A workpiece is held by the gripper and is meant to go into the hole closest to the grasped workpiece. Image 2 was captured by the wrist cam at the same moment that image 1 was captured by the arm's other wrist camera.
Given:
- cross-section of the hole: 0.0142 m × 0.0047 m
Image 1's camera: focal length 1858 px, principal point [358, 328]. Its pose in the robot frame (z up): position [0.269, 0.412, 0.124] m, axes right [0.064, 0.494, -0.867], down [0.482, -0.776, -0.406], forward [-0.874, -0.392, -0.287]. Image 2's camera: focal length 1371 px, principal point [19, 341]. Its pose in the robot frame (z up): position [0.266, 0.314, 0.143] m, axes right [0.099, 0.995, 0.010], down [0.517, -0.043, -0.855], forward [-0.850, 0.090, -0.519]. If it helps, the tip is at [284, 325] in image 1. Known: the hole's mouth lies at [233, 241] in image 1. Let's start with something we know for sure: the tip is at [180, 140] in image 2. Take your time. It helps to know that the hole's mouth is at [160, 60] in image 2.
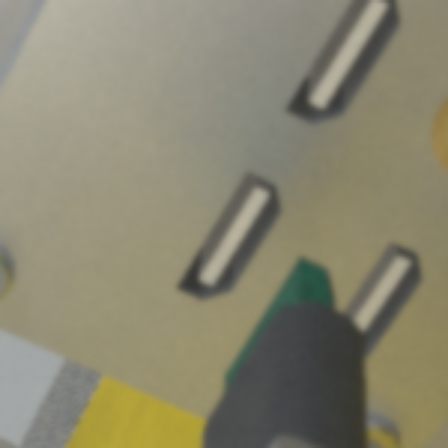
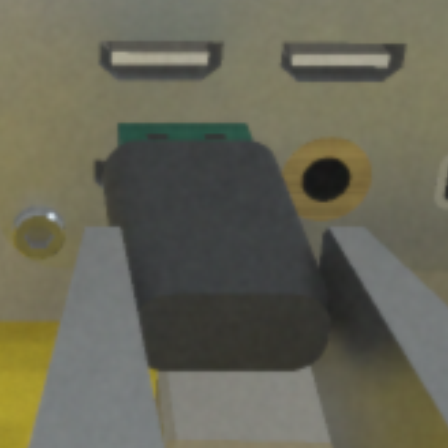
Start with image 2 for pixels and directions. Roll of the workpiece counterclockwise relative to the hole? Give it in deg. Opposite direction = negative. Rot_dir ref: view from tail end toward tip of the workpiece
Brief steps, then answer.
Across its tip, its midline runs from [117, 140] to [244, 140]
Matched to the hole, that would run from [117, 140] to [244, 141]
So it's rolled about 1° counterclockwise
Final answer: 1

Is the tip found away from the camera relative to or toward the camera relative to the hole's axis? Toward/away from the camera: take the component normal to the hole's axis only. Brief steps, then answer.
Image 2: tip at [180, 140], hole at [160, 60]
Image 1: tip at [284, 325], hole at [233, 241]
Let g be the gap along the axis, d the offset away from image 2's camera, and s the offset to the right in image 2
s ≈ 0.0 mm
In image 2 it looks 8.9 mm out along the axis: 0.35 g + 0.94 d = 8.9
In image 1 it looks 6.8 mm out along the axis: 0.52 g + 0.1 d - 0.85 s = 6.8
Solving: g = 12.1 mm, d = 5.0 mm
Final answer: away

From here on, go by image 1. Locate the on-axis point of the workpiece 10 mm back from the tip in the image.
[282, 393]

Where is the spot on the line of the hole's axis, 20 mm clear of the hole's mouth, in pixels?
[223, 367]

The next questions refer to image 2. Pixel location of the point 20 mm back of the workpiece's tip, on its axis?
[201, 221]

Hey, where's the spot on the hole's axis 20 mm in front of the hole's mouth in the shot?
[177, 127]

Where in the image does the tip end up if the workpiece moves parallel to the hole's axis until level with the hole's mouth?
[170, 99]

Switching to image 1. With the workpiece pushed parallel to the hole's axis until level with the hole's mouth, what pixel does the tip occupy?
[287, 251]
